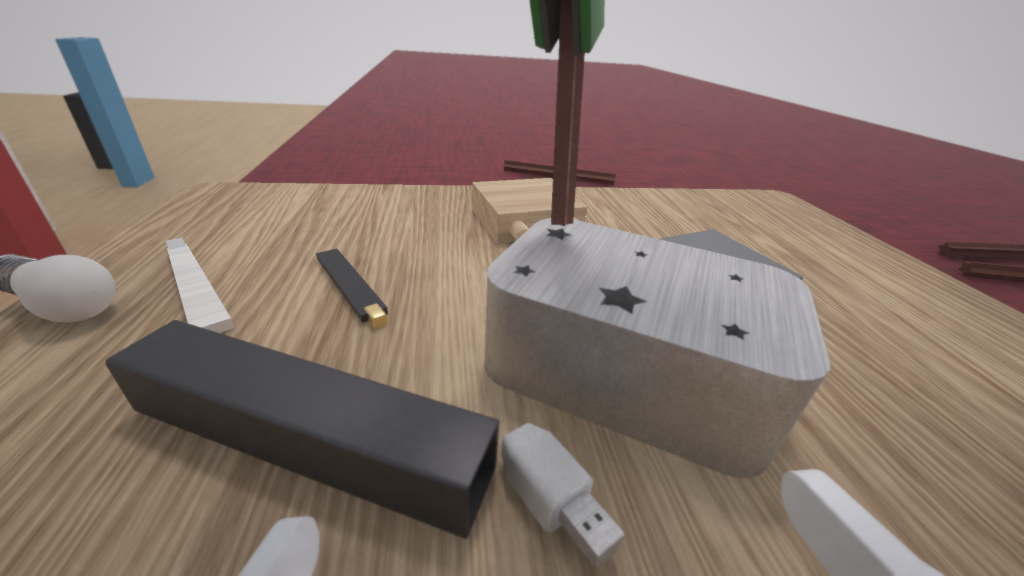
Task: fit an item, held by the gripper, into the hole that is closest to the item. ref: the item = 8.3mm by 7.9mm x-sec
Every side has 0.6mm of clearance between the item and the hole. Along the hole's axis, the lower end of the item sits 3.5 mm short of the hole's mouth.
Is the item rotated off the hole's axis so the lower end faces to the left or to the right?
right

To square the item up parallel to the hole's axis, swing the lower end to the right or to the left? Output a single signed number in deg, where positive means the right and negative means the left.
-4

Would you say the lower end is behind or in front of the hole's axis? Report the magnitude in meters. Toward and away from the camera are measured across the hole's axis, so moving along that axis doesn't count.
behind, 0.0014 m

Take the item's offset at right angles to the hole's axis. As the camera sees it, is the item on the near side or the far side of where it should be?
the far side

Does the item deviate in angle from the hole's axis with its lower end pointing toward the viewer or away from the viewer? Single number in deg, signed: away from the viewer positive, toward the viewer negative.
-8

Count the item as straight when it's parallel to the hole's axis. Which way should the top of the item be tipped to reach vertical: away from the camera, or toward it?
toward

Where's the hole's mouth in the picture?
(558, 233)

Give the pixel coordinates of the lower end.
(561, 223)

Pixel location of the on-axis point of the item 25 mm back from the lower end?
(565, 149)

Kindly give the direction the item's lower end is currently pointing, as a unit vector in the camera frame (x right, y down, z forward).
[-0.01, 0.91, 0.42]

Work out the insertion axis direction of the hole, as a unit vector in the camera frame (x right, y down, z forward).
[-0.06, 0.84, 0.54]

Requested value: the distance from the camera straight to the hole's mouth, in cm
15.3 cm

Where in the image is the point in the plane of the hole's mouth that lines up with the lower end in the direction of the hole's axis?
(559, 232)
